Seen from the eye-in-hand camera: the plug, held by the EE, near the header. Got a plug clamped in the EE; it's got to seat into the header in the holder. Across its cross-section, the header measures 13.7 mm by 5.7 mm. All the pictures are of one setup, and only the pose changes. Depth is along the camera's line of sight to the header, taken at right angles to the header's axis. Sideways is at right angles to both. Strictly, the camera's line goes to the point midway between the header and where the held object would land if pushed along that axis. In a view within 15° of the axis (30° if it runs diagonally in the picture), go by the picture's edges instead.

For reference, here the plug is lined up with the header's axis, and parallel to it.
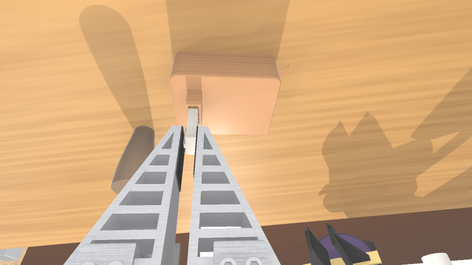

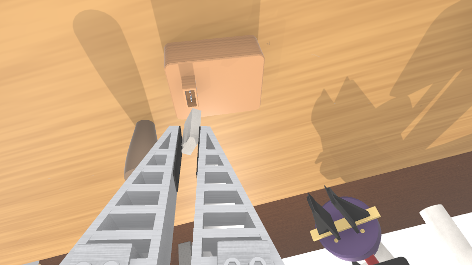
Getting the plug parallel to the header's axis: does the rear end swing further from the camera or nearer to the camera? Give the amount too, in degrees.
1° further
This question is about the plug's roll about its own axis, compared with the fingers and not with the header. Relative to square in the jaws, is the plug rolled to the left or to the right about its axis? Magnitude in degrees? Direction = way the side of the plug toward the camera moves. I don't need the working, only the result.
23° right
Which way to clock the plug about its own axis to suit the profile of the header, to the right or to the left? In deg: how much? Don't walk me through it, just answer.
28° left
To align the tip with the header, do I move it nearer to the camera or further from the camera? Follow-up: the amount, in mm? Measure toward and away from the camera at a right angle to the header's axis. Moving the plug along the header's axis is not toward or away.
4.5 mm further
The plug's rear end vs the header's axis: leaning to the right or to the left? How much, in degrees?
8° left
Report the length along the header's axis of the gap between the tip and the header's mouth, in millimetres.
19.5

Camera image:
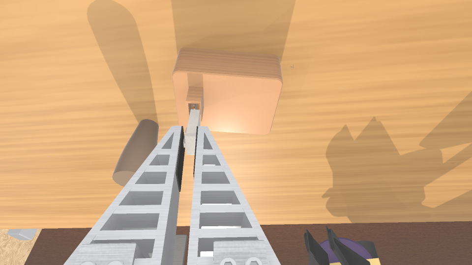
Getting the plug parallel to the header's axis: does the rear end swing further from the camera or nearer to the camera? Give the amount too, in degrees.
5° further
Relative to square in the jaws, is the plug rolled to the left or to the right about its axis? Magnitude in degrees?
0°
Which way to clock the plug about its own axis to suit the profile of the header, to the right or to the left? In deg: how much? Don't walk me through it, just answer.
0°
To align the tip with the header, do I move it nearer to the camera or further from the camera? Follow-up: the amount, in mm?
1.1 mm nearer
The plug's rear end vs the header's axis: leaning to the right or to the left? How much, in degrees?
0°
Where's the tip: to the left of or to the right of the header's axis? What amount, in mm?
1.6 mm right
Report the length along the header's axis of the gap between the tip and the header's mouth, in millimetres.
3.0

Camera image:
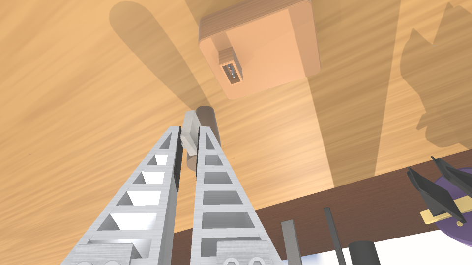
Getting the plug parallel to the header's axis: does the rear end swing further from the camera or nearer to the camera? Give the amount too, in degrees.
11° further
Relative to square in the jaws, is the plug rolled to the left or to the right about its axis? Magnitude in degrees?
19° left
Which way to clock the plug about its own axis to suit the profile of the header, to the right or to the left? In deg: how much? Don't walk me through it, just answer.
6° left
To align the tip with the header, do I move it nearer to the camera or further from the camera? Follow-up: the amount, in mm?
20.4 mm nearer
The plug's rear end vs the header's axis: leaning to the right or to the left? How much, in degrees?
3° left
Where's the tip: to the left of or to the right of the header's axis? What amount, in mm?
21.1 mm left
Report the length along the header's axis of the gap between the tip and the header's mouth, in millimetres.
15.0

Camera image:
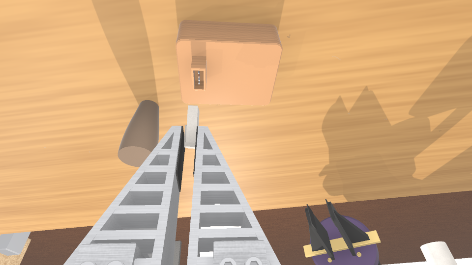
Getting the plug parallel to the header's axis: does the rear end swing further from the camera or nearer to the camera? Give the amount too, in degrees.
34° nearer
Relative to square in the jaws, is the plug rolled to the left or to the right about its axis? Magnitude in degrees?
1° left
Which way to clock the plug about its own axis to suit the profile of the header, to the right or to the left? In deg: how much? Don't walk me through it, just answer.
0°
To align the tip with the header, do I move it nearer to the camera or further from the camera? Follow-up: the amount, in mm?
1.3 mm nearer
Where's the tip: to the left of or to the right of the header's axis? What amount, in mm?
1.3 mm left
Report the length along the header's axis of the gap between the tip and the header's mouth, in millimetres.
22.3

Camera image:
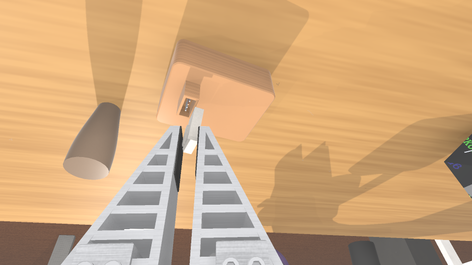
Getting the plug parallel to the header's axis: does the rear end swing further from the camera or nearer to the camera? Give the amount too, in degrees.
8° nearer
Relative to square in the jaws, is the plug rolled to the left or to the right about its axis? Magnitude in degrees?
17° right
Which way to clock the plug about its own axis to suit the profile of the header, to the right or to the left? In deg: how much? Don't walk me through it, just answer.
2° right
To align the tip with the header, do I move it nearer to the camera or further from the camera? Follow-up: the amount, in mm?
3.0 mm nearer
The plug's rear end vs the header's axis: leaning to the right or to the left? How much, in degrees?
6° left
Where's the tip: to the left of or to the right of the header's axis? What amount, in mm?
5.3 mm right
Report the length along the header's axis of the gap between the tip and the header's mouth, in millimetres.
1.3

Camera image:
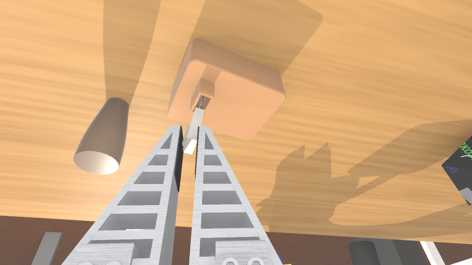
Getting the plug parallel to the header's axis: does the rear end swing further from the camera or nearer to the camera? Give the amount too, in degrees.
5° nearer
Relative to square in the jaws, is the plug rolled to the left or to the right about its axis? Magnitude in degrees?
14° right
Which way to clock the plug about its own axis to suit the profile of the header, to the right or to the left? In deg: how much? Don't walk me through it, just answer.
9° right
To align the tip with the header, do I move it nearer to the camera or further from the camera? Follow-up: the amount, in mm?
4.7 mm nearer
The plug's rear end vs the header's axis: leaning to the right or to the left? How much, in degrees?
8° left
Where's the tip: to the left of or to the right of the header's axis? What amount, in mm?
1.8 mm left
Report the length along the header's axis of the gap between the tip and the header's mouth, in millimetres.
3.4

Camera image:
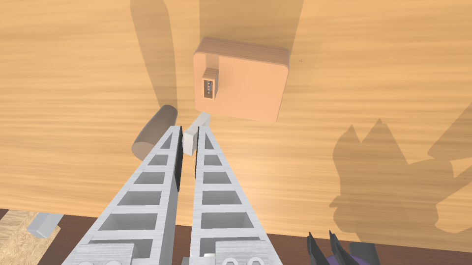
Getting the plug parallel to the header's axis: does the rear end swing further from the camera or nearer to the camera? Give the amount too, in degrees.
1° further
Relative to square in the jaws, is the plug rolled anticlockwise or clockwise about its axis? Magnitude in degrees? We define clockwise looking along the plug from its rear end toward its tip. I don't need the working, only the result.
6° clockwise
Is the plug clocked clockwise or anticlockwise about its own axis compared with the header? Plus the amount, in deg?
4° clockwise
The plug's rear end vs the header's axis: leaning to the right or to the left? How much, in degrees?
13° left
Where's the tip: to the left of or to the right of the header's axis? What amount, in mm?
5.3 mm right
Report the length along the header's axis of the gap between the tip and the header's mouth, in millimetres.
29.1
